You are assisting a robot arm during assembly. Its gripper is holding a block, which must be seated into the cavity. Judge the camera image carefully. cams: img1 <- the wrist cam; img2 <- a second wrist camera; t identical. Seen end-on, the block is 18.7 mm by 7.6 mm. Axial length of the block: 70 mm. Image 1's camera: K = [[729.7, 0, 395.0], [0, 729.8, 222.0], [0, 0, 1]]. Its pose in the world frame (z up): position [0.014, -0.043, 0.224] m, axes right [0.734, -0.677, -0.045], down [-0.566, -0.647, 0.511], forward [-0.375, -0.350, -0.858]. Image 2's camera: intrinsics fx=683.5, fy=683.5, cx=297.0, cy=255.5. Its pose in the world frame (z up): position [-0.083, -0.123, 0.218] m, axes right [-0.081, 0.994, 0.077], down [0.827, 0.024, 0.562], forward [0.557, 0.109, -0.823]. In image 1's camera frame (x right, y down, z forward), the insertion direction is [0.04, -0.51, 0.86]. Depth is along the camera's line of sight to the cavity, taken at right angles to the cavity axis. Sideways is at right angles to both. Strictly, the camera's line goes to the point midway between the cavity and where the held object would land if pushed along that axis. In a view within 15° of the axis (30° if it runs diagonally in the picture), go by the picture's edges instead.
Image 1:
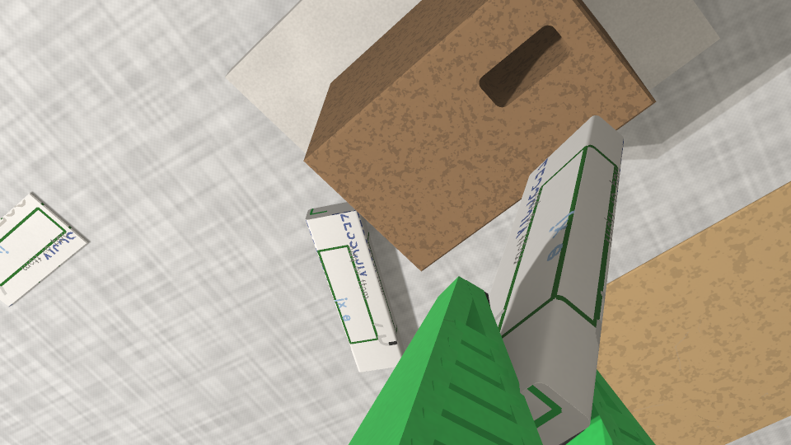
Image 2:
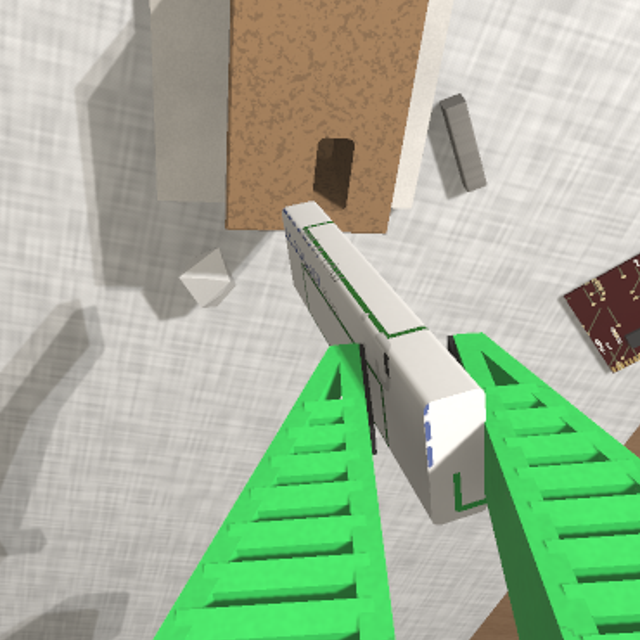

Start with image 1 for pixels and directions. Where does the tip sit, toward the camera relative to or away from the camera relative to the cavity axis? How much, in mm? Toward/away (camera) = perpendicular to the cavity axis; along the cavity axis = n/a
9.0 mm away

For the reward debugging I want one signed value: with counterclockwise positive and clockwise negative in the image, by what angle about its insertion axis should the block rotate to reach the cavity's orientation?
-11°

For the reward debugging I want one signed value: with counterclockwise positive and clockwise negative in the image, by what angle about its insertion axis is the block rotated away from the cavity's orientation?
11°

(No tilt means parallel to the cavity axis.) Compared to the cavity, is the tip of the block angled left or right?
Right.

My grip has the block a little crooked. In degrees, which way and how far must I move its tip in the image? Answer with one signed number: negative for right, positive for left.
14°
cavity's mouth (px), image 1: (524, 67)
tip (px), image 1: (574, 159)
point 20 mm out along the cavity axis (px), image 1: (535, 101)
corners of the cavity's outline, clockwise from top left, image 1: (475, 82), (549, 21), (574, 52), (501, 110)
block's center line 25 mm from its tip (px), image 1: (558, 228)
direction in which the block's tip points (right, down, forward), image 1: [0.30, -0.51, 0.81]
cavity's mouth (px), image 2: (332, 175)
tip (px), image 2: (305, 245)
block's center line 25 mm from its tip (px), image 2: (341, 296)
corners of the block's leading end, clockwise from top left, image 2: (280, 207), (316, 199), (327, 280), (294, 289)
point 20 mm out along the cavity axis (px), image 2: (343, 217)
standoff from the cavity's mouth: 31.7 mm
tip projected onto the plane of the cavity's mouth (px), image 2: (294, 175)
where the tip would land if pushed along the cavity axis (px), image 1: (551, 97)

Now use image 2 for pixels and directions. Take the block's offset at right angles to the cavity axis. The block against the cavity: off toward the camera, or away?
toward the camera

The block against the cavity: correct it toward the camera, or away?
away
